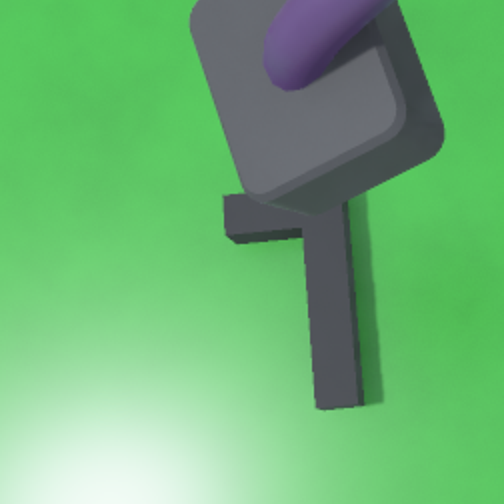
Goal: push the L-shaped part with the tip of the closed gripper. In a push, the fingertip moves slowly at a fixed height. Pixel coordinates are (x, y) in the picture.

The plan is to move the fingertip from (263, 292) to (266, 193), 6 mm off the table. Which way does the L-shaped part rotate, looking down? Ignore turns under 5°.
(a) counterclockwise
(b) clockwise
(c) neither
b
